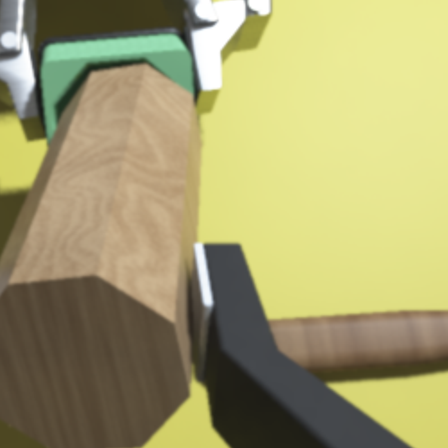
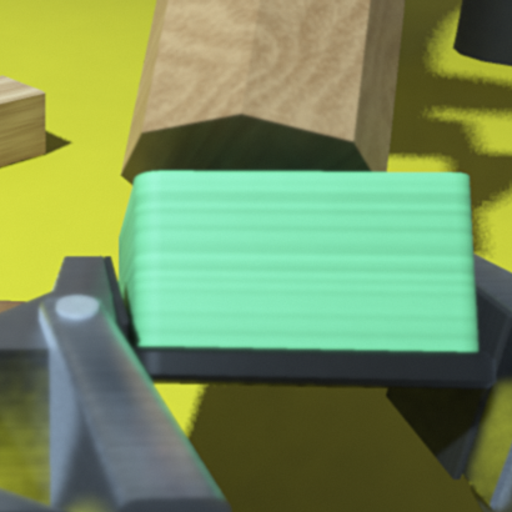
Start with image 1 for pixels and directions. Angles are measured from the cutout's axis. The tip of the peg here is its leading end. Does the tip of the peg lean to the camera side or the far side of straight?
It leans to the camera side, by 6.2°.
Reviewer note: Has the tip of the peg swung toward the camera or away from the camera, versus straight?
The tip has swung 6.2° toward the camera.
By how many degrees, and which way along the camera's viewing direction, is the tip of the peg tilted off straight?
6.2° toward the camera
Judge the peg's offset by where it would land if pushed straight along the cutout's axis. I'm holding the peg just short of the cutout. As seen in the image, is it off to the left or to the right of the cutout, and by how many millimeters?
To the right, 2.6 mm
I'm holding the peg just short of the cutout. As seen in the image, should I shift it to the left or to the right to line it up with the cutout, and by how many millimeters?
To the left, 2.6 mm
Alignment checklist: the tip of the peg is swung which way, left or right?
right
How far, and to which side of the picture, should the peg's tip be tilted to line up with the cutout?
11.8° to the left
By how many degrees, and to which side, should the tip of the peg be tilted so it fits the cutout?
11.8° to the left
